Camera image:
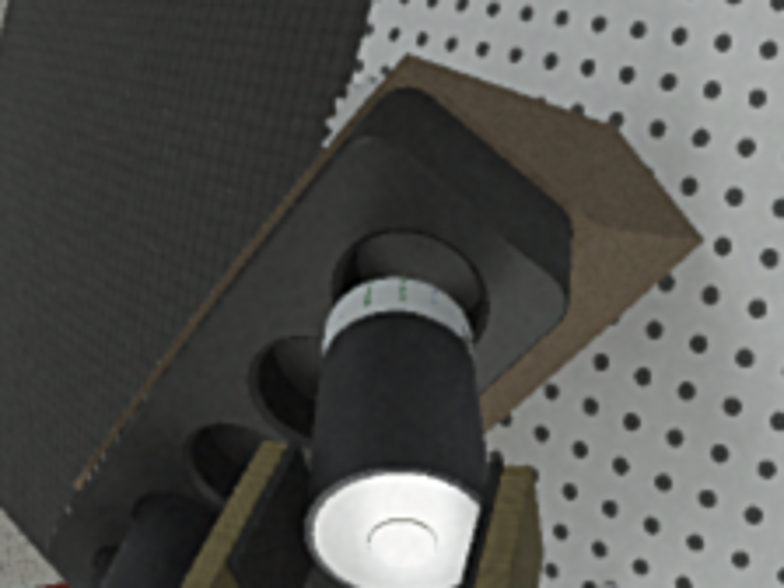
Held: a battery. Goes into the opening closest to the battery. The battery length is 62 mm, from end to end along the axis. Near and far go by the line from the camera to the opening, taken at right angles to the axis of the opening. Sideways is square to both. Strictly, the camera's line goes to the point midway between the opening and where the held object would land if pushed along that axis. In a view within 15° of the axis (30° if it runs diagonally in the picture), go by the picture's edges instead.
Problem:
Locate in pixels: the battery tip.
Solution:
(398, 341)
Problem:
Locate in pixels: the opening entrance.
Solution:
(409, 301)
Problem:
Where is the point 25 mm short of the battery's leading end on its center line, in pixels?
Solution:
(398, 410)
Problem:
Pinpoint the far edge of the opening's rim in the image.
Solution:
(390, 355)
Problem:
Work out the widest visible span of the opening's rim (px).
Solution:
146
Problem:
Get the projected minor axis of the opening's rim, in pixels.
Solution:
119
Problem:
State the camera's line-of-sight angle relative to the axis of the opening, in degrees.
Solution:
34
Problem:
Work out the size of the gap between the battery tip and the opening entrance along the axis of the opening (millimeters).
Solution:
13.8
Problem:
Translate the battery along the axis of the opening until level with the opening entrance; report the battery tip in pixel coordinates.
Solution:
(409, 308)
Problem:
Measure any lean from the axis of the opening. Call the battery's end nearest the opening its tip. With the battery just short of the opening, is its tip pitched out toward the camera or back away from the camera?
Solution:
Back away from the camera
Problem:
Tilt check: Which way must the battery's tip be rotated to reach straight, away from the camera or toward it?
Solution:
The tip must be rotated 5° toward the camera.
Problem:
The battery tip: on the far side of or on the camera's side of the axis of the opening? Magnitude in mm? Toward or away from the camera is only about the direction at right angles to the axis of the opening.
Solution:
1.9 mm to the far side
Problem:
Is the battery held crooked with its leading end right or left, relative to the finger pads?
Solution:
left
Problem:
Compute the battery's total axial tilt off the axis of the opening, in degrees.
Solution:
11
